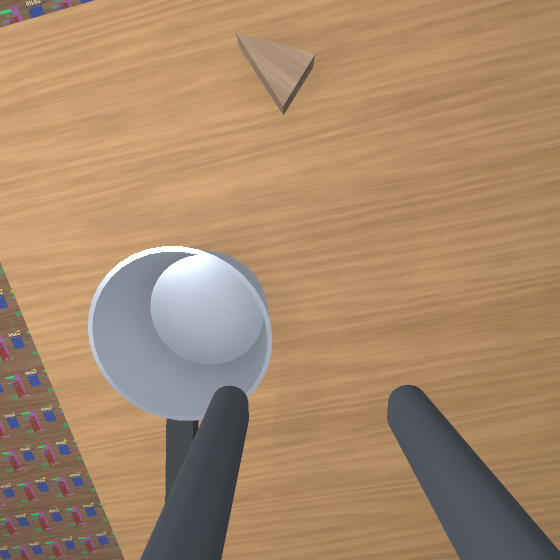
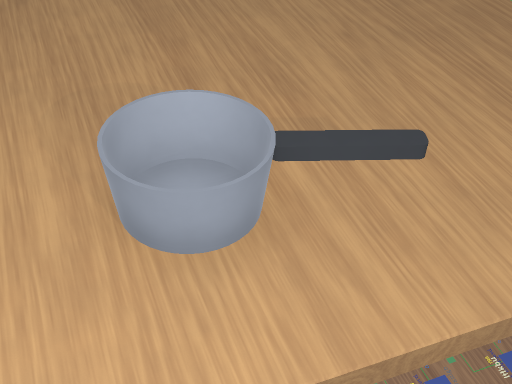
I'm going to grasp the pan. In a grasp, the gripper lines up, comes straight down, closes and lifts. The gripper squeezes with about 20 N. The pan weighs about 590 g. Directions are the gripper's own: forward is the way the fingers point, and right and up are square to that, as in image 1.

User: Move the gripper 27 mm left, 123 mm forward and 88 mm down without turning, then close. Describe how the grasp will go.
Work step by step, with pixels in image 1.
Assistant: Open fingertips: (243, 400) and (296, 400)
Their height above the table: 38 mm
Way in: clear.
Between the pads: nothing. They close 8 mm to the side of it.
Answer: The fingers miss it, and close on air.
